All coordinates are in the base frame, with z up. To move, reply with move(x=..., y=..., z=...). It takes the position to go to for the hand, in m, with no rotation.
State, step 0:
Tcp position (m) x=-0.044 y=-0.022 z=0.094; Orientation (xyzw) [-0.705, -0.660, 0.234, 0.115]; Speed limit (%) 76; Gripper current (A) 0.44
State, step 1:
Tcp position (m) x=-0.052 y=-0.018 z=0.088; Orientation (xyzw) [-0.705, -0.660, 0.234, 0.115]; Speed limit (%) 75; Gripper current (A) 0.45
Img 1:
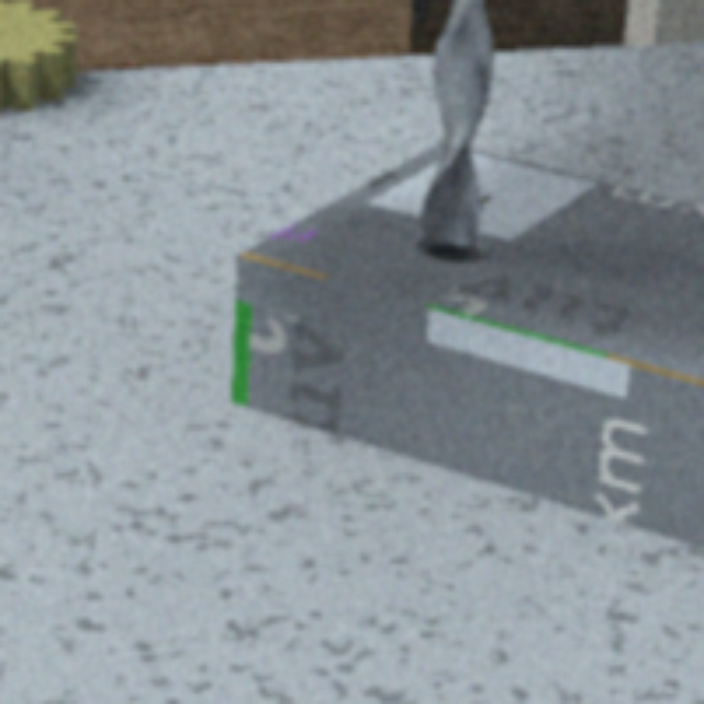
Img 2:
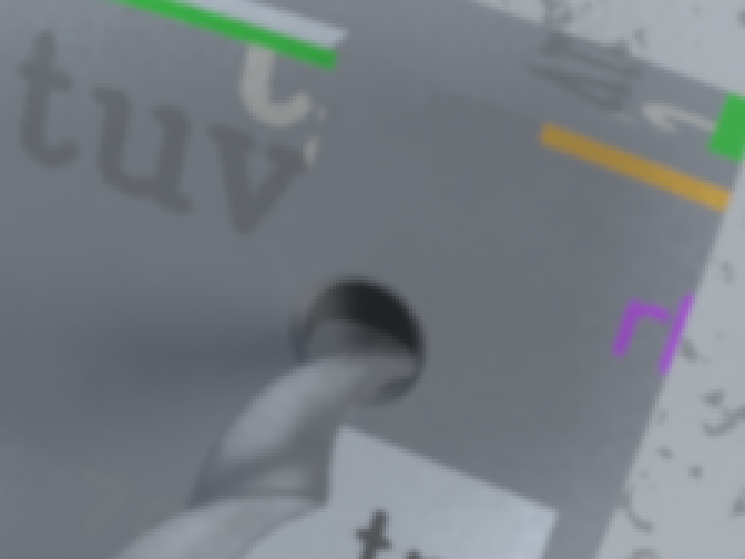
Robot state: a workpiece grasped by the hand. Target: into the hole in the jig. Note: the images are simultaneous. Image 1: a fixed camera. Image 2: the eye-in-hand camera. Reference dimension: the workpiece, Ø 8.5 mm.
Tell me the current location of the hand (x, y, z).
x=-0.052 y=-0.018 z=0.088
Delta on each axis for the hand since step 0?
x=-0.008 y=0.004 z=-0.006
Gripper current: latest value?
0.45 A
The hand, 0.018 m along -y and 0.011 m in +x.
move(x=-0.041, y=-0.036, z=0.088)
